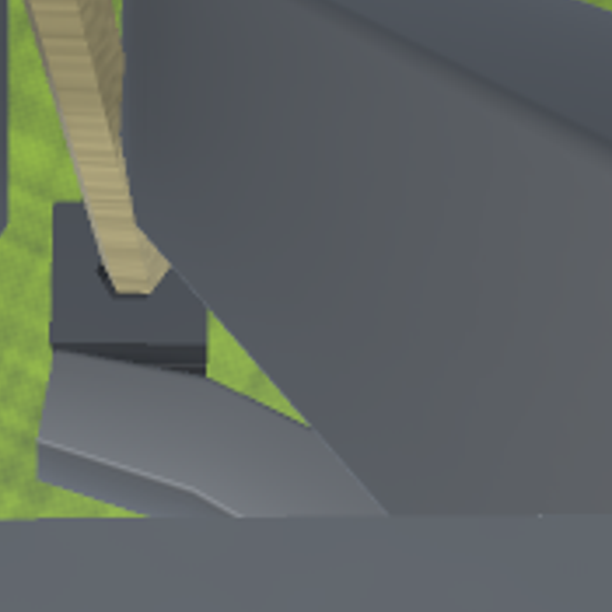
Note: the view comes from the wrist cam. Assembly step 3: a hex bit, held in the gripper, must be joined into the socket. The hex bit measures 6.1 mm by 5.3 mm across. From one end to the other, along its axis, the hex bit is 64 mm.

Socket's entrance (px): (129, 270)
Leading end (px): (136, 266)
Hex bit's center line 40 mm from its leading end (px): (78, 45)
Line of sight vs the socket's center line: 16.4 deg
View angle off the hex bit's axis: 23.2 deg
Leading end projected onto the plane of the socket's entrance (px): (140, 313)
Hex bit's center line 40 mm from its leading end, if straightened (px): (121, 99)
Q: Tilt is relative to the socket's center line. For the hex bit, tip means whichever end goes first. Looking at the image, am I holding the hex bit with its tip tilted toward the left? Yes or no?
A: No
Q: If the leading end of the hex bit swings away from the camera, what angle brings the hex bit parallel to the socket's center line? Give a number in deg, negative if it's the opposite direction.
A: 6.4
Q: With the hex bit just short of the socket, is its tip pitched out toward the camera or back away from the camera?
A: Out toward the camera
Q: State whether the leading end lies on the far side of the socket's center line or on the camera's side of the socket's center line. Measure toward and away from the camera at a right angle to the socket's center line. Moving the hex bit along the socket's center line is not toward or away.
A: Camera's side
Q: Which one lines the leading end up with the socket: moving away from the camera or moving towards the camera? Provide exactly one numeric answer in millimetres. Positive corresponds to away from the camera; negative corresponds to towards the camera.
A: 4.5
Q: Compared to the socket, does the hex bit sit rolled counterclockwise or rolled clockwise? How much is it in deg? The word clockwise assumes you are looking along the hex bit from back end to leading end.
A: Clockwise, 4.8 deg
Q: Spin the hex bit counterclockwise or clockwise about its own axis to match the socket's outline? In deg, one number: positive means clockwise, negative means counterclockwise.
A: -4.8
